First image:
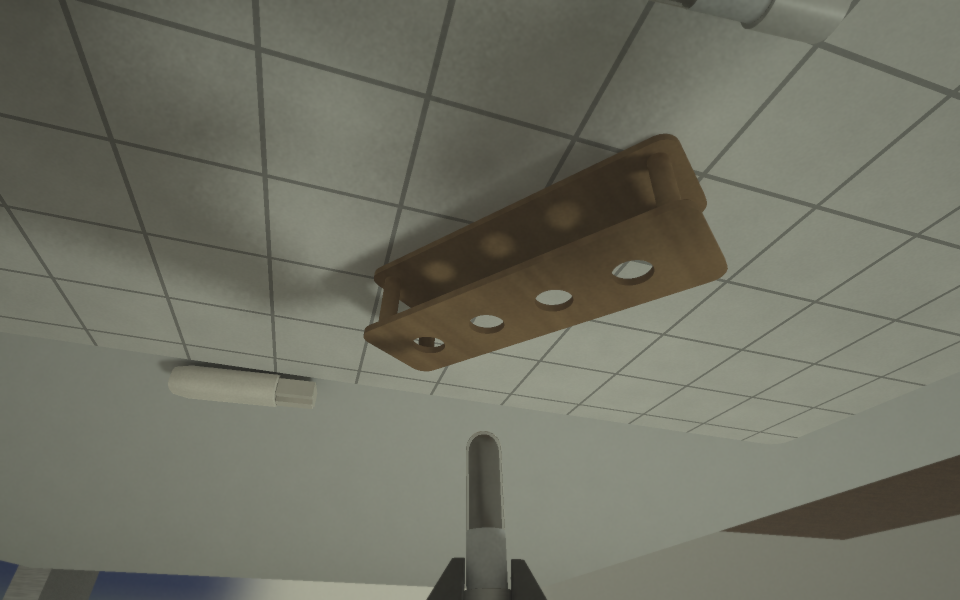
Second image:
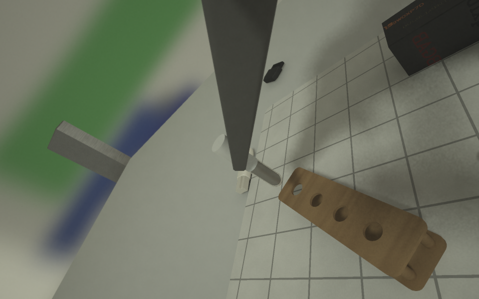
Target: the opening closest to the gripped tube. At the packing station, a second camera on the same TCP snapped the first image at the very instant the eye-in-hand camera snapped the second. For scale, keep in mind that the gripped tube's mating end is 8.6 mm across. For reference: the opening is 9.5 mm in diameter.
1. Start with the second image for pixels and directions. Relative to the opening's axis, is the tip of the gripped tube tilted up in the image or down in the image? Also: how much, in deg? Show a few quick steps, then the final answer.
Tip at (279, 182)
30 mm back along its center line: (241, 158)
If it were straight, that would be at (241, 156)
The difference has a component of 1.2 px down in the image
At about 1.89 px/mm, that's 1.2 / 1.89 = 0.6 mm
Its back end leans asin(0.6 / 30) = 1° that way, so its tip points up in the image
Answer: Up, 1 degree

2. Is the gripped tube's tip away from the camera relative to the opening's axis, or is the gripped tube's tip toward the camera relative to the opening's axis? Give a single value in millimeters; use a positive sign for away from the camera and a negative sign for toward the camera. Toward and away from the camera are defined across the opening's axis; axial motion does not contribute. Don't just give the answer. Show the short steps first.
The second image: tip at (279, 182), opening at (316, 199)
The first image: tip at (483, 432), opening at (486, 324)
Let g be the gap along the axis, d the offset away from the second image's camera, and s the offset downward in the second image
s ≈ 4.2 mm
In the second image it looks 21.7 mm out along the axis: 0.71 g + 0.7 d - 0.01 s = 21.7
In the first image it looks -0.3 mm across the axis (right is positive): -0.85 d + 0.53 s = -0.3
Solving: g = 27.7 mm, d = 3.0 mm
Answer: 3.0

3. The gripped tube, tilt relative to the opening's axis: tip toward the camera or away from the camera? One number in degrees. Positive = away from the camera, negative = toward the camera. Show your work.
Tip at (279, 182)
30 mm back along its center line: (241, 158)
If it were straight, that would be at (241, 156)
The difference has a component of 1.0 px toward the camera
At about 0.84 px/mm, that's 1.0 / 0.84 = 1.2 mm
Its back end leans asin(1.2 / 30) = 2° that way, so its tip points away from the camera
Answer: 2

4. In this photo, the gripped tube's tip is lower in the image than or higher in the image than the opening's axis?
Lower
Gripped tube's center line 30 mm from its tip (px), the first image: (486, 569)
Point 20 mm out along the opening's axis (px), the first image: (485, 394)
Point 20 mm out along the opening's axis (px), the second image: (295, 184)
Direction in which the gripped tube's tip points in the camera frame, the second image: [0.74, 0.49, 0.46]
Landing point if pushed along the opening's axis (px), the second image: (309, 203)
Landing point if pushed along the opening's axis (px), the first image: (485, 334)
